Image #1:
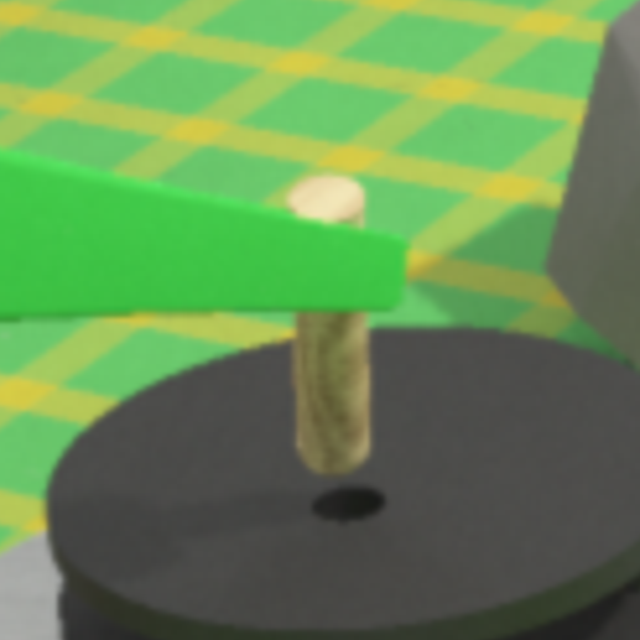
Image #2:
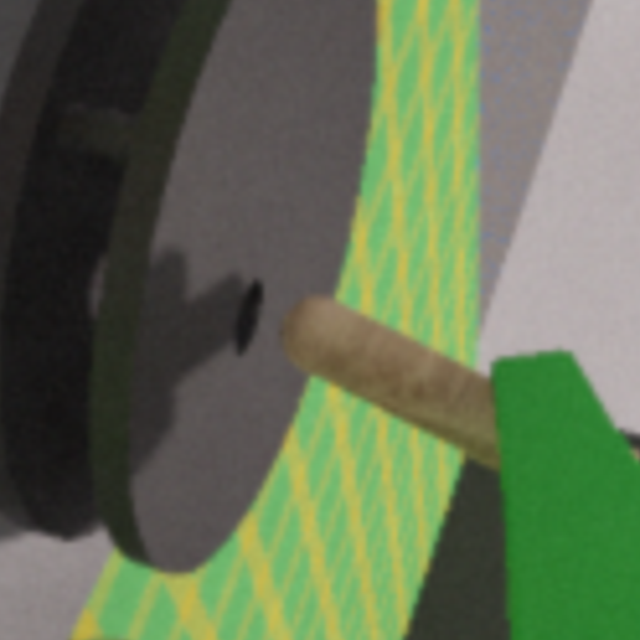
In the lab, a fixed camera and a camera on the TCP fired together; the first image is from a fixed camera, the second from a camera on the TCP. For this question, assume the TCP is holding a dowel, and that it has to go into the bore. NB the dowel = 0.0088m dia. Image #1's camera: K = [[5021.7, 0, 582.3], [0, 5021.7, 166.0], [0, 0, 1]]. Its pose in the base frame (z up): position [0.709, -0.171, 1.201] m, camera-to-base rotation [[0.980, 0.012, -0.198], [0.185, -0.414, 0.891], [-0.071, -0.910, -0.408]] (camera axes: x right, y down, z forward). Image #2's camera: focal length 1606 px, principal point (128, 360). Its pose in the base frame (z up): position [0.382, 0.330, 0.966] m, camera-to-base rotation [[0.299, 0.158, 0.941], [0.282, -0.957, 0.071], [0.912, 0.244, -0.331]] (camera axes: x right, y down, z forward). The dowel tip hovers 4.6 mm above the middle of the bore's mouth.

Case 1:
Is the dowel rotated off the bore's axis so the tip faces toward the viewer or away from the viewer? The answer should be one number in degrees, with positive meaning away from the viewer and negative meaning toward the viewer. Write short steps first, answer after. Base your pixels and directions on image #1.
If it were straight, the dowel would be seen about 63° from end-on
It's seen about 49° from end-on
Its tail end leans 63 - 49 = 14° toward the viewer, so its tip points away from the viewer
Answer: +14

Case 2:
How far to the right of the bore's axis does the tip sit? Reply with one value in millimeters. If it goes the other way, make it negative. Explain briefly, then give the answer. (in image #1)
Tip at (334, 467), bore at (349, 503)
Gap along the axis ≈ 4.6 mm
Pushed straight in, it lands at (337, 500)
Its miss has a component of 10.9 px to the left
Scale that way ≈ 8.21 px/mm
Offset = 10.9 / 8.21 = 1.3 mm
Answer: -1.3

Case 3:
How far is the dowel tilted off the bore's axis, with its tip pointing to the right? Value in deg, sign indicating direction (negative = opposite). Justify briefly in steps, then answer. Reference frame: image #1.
Tip at (334, 467)
30 mm back along its center line: (328, 274)
If it were straight, that would be at (311, 244)
The difference has a component of 14.5 px to the right
At about 8.44 px/mm, that's 14.5 / 8.44 = 1.7 mm
Its tail end leans asin(1.7 / 30) = 3° that way, so its tip points to the left
Answer: -3
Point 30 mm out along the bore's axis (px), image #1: (326, 282)
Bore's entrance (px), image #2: (248, 317)
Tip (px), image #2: (285, 317)
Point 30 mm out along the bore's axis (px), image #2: (504, 381)
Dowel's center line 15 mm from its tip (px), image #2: (403, 377)
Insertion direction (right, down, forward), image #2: [-0.91, -0.24, 0.33]
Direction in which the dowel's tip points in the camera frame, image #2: [-0.86, -0.46, 0.22]
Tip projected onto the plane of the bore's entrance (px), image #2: (247, 308)
